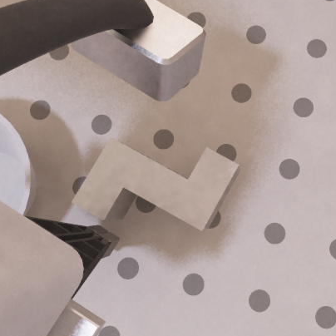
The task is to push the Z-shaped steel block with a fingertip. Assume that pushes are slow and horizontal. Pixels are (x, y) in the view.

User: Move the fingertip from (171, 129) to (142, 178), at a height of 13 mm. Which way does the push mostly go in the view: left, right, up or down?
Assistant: down

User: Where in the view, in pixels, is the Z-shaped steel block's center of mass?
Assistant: (162, 185)

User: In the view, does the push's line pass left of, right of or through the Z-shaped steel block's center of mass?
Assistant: Left of it

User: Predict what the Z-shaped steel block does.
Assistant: It slides, and turns counterclockwise by about 20° (seen from above).
